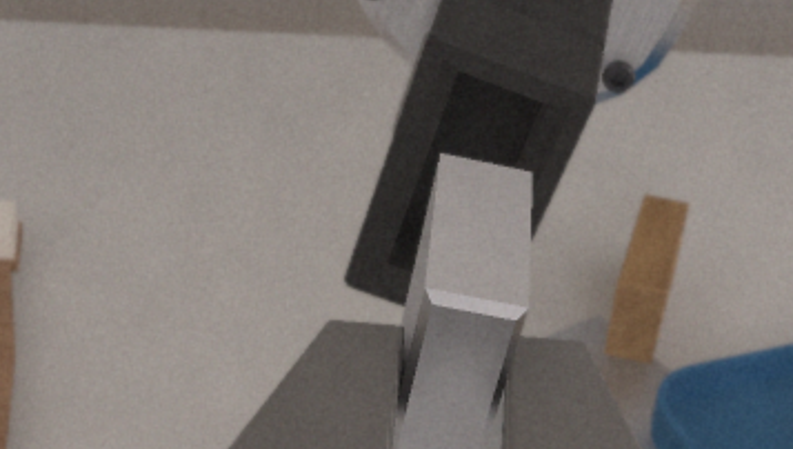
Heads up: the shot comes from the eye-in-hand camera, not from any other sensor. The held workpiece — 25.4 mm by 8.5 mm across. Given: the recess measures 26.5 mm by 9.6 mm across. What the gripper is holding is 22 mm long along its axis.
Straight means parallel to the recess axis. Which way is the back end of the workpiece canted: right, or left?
It's canted right.
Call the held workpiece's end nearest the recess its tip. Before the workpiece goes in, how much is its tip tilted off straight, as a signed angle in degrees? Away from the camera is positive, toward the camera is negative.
+3°
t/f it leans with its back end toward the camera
true
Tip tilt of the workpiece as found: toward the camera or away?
As found, the tip is tilted 3° away from the camera.
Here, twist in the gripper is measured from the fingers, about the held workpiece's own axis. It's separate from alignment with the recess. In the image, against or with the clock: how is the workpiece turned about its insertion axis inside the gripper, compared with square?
with the clock
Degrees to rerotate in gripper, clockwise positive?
-8°
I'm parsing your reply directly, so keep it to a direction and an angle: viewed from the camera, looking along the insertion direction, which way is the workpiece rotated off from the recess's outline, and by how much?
counterclockwise 6°
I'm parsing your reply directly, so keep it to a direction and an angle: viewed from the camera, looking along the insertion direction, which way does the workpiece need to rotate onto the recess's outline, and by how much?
clockwise 6°
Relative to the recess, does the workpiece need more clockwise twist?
Yes.
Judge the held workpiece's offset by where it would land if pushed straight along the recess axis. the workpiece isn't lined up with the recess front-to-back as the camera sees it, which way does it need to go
back, away from the camera
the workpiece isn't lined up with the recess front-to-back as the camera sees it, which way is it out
forward, toward the camera
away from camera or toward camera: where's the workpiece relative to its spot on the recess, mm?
toward camera, 2.4 mm
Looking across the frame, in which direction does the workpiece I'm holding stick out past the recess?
To the right.
